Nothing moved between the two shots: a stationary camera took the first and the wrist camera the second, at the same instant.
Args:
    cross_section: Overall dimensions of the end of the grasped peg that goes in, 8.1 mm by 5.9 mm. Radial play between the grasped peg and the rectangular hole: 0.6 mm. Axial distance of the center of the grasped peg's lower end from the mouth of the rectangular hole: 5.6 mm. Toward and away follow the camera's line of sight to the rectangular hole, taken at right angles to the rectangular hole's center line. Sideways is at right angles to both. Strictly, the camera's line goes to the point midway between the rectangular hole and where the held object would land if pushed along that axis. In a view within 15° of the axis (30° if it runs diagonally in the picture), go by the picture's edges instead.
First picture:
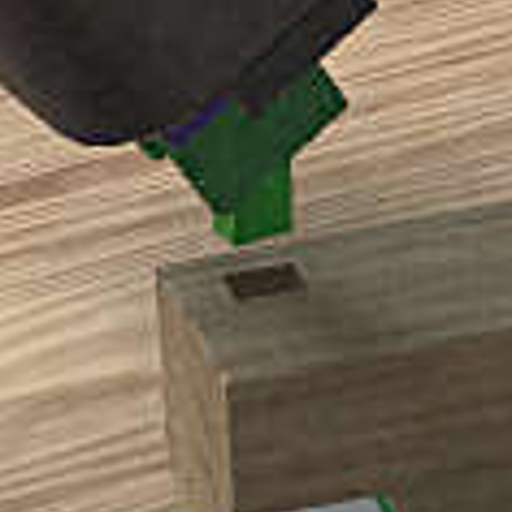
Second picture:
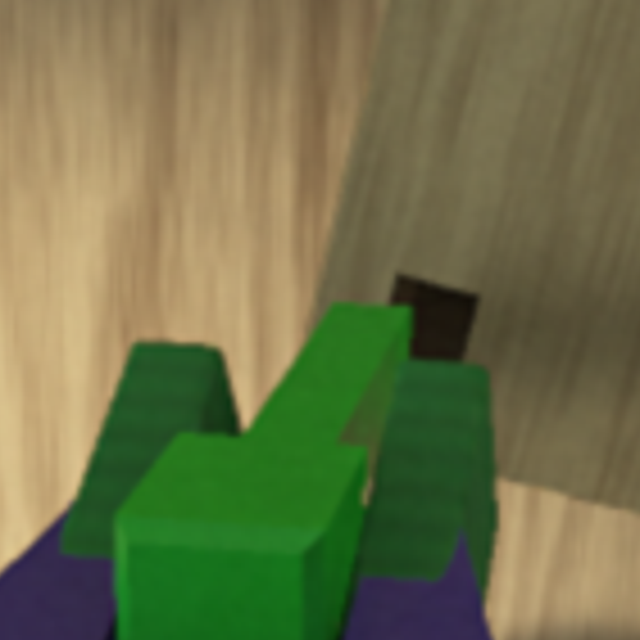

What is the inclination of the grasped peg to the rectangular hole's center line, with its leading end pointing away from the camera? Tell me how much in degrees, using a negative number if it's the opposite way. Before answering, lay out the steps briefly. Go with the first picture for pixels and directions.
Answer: If it were straight, the grasped peg would be seen about 63° from end-on
It's seen about 63° from end-on
Its tail end leans 63 - 63 = 0°
=> 0
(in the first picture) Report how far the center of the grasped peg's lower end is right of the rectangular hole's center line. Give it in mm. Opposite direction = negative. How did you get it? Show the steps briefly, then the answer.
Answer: Leading end at (253, 229), rectangular hole at (264, 281)
Gap along the axis ≈ 5.6 mm
Pushed straight in, it lands at (255, 270)
Its miss has a component of 9.1 px left
Scale that way ≈ 8.22 px/mm
Offset = 9.1 / 8.22 = 1.1 mm
=> -1.1
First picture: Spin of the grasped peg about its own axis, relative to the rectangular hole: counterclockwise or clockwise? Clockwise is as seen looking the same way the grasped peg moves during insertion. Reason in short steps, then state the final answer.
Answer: Across its leading end, its midline runs from (223, 238) to (282, 221)
Matched to the rectangular hole, that would run from (221, 235) to (285, 223)
So it's rolled about 12° counterclockwise
=> counterclockwise
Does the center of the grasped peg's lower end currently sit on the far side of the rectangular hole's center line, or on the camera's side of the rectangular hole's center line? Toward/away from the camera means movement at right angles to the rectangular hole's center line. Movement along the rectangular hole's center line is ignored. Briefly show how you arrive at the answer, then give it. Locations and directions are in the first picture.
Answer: The first picture: leading end at (253, 229), rectangular hole at (264, 281)
The second picture: leading end at (371, 352), rectangular hole at (425, 334)
Let g be the gap along the axis, d the offset away from the first picture's camera, and s the offset to the right in the first picture
s ≈ -1.1 mm
In the first picture it looks 6.4 mm out along the axis: 0.88 g + 0.47 d = 6.4
In the second picture it looks -3.2 mm across the axis (right is positive): -1.0 d + 0.07 s = -3.2
Solving: g = 5.6 mm, d = 3.1 mm
=> far side
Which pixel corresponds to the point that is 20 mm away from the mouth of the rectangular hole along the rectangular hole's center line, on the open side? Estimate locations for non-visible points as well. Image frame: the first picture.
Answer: (257, 133)
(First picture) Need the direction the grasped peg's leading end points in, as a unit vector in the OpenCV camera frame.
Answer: [0.08, 0.81, 0.58]
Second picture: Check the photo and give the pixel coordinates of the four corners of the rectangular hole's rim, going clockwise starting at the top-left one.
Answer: (396, 272), (481, 295), (454, 395), (370, 373)
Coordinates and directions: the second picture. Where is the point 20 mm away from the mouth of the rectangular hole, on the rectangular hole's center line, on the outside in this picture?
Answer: (373, 437)
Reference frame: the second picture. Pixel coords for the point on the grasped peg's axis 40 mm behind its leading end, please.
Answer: (215, 623)
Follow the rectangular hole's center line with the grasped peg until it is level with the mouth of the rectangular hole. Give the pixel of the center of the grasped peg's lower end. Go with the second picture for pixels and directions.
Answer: (385, 326)
